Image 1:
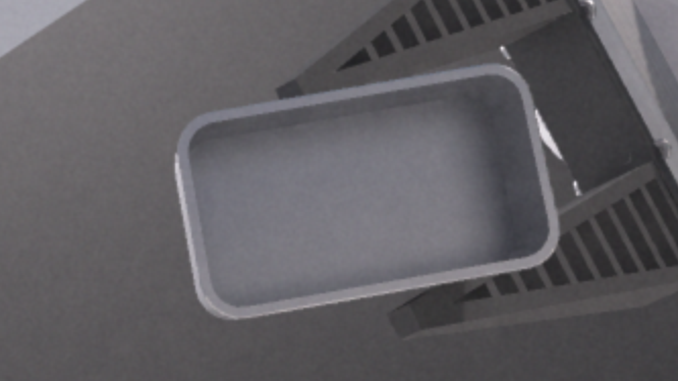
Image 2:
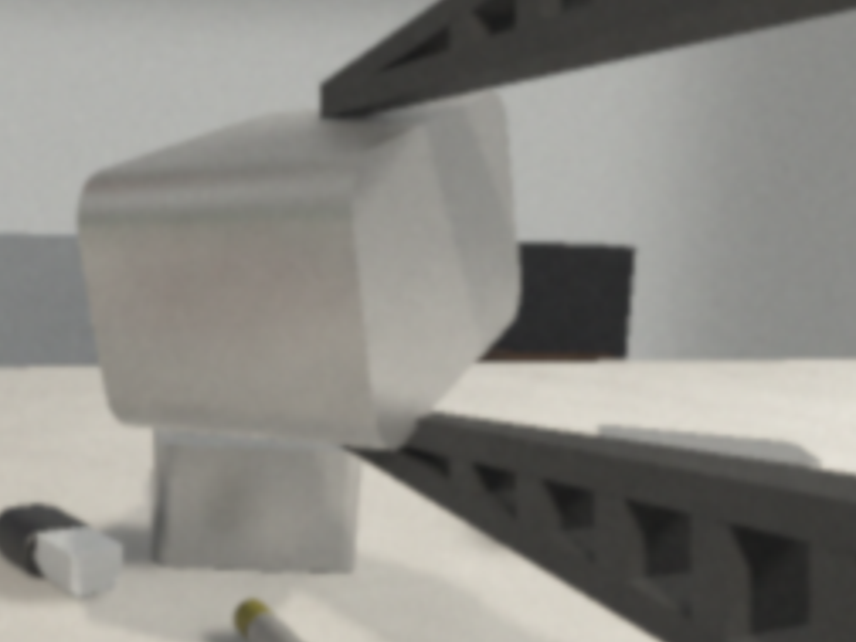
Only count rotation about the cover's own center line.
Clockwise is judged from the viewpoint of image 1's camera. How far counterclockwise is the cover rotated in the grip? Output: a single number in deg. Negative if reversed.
-16

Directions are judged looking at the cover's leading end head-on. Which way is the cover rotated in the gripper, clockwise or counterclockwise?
Clockwise

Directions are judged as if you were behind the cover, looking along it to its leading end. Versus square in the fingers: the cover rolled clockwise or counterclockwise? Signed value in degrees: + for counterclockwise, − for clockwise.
16

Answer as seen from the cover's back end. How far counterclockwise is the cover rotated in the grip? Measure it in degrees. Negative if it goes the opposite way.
16
